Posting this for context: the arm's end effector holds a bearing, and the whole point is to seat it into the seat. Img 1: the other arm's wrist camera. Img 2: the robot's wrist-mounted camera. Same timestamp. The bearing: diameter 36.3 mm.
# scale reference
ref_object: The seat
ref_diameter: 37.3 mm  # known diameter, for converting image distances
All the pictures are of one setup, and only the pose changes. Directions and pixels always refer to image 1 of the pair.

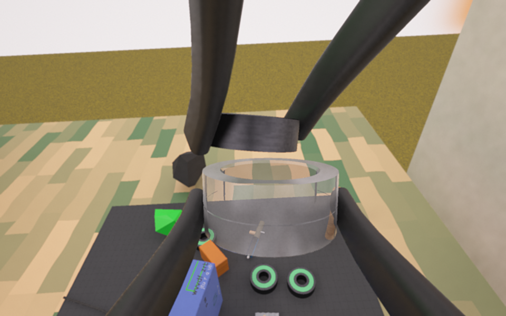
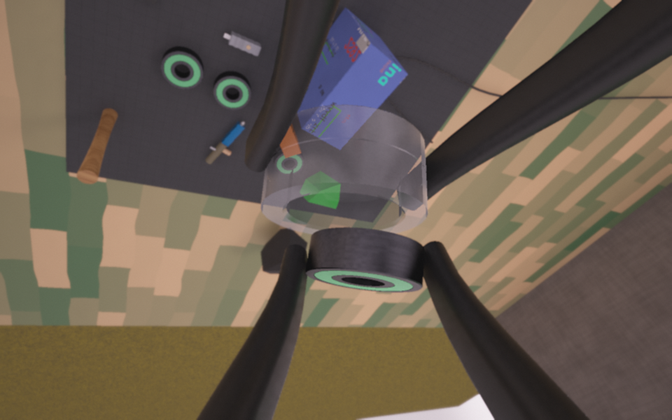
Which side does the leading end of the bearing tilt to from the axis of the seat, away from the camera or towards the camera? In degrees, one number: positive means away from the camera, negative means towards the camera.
-2.4
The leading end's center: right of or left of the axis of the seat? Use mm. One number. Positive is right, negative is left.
-7.8
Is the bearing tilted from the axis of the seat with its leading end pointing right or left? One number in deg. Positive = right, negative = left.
-4.6
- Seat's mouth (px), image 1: (269, 168)

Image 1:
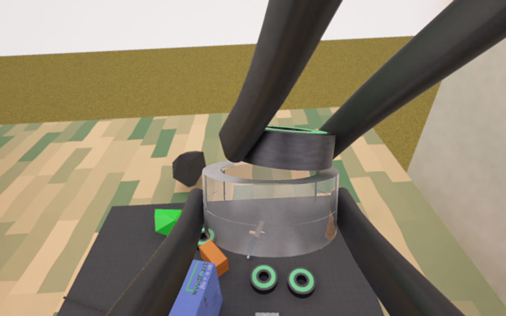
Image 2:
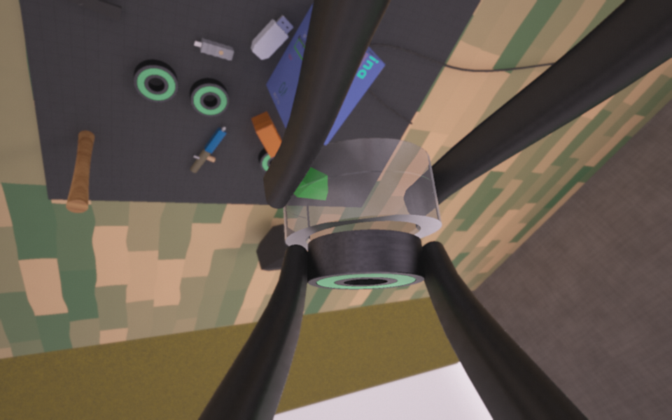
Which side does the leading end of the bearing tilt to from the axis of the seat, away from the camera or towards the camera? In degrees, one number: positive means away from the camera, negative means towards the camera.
0.2
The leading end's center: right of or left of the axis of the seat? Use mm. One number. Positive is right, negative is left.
4.8
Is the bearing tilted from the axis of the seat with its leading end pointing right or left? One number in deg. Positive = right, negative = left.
-5.2
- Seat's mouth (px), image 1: (269, 168)

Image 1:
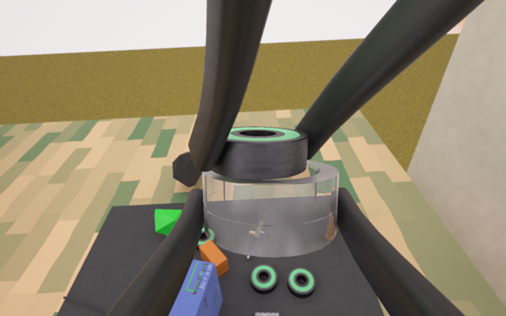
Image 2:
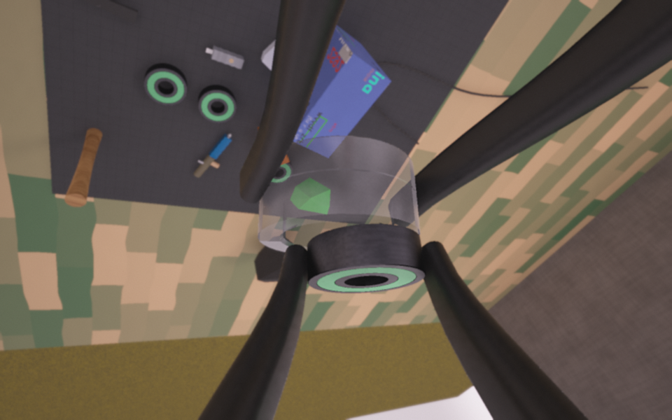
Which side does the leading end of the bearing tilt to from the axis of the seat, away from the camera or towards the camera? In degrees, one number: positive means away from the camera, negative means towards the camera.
5.1
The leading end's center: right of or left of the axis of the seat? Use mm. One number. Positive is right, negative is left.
-4.8
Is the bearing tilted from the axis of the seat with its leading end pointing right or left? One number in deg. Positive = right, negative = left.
-1.1
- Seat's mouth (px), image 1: (269, 168)

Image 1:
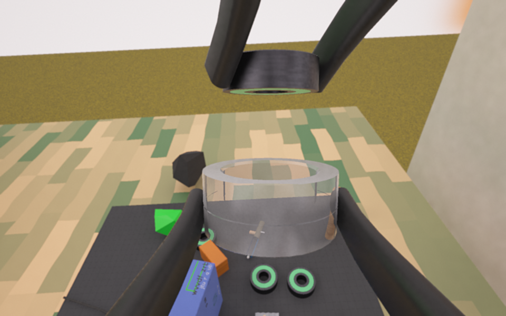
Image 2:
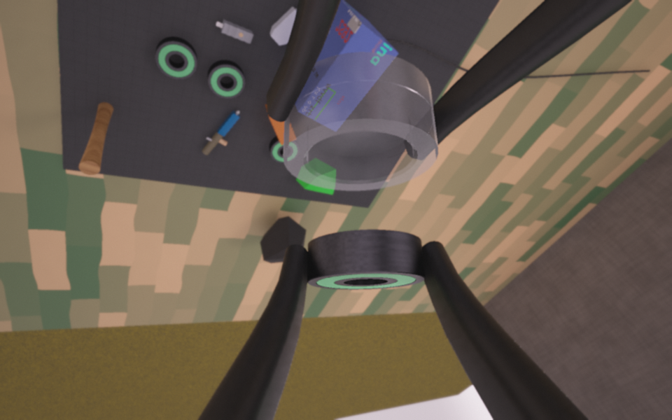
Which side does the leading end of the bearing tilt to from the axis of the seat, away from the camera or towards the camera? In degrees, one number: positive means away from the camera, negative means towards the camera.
0.0
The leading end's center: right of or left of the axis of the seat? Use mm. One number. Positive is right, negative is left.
0.0
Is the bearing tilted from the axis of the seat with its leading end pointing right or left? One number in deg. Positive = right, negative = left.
0.0
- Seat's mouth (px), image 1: (269, 168)
